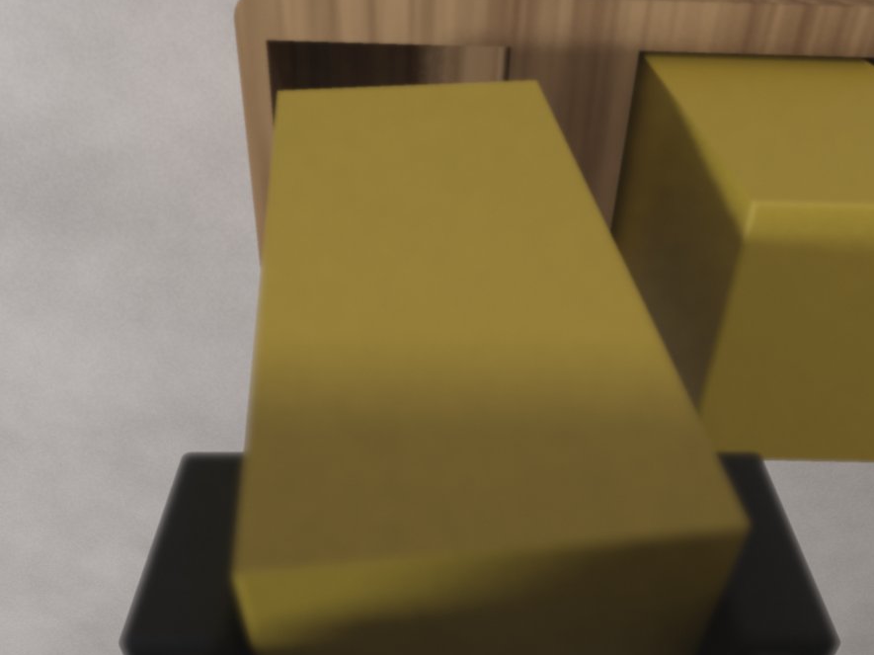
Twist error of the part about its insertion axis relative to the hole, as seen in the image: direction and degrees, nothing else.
counterclockwise 1.6°
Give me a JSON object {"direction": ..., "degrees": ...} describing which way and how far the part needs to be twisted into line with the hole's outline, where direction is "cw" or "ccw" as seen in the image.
{"direction": "cw", "degrees": 1.6}
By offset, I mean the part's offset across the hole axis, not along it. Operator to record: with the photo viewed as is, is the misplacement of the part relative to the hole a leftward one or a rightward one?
Rightward
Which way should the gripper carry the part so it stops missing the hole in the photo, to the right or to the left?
It should carry it to the left.
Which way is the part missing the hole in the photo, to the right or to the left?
It's missing it to the right.
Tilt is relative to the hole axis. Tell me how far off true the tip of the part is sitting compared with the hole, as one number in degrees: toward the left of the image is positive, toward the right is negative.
7.0°
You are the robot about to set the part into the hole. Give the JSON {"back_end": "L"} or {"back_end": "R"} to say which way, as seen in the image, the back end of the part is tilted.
{"back_end": "R"}
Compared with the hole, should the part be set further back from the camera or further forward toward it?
Further back
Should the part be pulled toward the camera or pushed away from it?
pushed
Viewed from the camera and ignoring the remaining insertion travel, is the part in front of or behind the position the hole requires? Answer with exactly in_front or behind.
in_front
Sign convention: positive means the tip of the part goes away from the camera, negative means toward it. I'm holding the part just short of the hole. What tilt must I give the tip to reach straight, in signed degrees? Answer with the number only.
6.1
